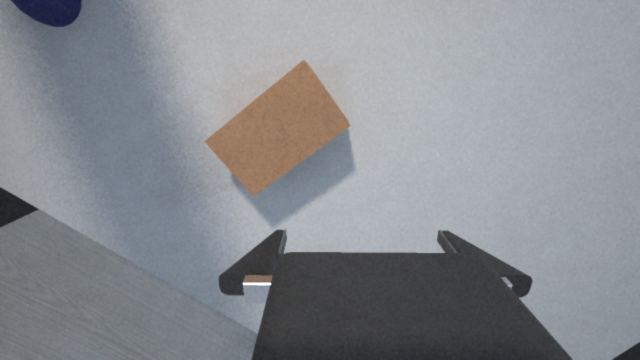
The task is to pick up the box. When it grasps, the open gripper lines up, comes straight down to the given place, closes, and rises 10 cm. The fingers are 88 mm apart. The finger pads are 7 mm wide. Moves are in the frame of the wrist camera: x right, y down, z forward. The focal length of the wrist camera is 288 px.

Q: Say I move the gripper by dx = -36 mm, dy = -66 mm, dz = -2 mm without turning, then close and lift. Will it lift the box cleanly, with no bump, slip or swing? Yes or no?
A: Yes

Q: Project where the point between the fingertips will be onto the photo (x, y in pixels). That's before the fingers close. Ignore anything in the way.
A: [299, 120]

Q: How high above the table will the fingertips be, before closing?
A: 13 mm
